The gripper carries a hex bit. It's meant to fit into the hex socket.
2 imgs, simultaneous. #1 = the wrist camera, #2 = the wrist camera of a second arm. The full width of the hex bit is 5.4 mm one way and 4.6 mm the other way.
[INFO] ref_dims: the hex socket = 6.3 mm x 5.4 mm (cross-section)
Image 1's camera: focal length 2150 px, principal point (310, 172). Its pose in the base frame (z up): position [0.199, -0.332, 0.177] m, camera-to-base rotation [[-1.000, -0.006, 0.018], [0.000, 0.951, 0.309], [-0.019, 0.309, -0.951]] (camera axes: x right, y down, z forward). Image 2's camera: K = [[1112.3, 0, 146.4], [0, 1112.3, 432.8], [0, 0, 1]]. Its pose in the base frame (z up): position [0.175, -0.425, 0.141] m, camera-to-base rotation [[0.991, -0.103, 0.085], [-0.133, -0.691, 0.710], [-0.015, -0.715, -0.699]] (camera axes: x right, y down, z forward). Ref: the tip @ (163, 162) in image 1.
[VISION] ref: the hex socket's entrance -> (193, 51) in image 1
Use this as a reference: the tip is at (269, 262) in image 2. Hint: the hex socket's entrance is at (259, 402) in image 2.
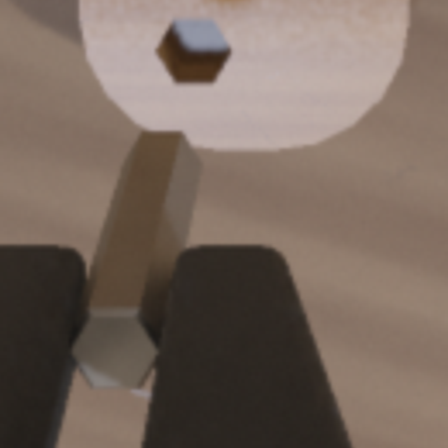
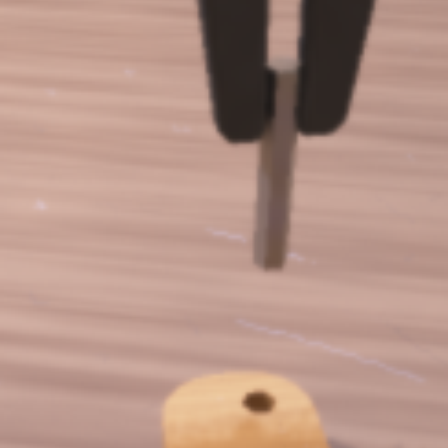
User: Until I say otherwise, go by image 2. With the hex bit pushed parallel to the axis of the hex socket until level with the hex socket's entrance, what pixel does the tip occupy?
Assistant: (259, 402)
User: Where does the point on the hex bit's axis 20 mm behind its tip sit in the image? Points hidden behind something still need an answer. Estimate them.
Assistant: (277, 145)
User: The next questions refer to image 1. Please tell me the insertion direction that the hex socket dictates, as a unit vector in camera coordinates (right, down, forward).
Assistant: [0.02, -0.31, 0.95]
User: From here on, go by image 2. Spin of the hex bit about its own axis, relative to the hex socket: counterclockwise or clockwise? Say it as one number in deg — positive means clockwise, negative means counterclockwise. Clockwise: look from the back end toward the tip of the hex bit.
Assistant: 0
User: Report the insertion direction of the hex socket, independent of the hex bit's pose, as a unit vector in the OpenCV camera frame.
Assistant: [0.01, 0.72, 0.70]
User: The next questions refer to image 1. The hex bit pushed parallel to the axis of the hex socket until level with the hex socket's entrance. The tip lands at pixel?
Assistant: (193, 51)
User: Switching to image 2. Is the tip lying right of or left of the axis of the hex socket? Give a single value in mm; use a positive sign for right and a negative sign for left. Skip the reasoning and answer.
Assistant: 0.0
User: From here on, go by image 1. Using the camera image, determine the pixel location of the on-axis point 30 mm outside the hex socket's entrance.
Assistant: (162, 166)
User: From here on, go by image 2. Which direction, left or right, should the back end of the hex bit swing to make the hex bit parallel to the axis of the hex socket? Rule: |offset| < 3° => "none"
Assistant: none
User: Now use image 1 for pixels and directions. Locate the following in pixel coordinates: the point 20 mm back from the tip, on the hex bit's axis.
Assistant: (135, 269)
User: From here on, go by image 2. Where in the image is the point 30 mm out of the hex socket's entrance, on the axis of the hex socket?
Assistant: (270, 257)
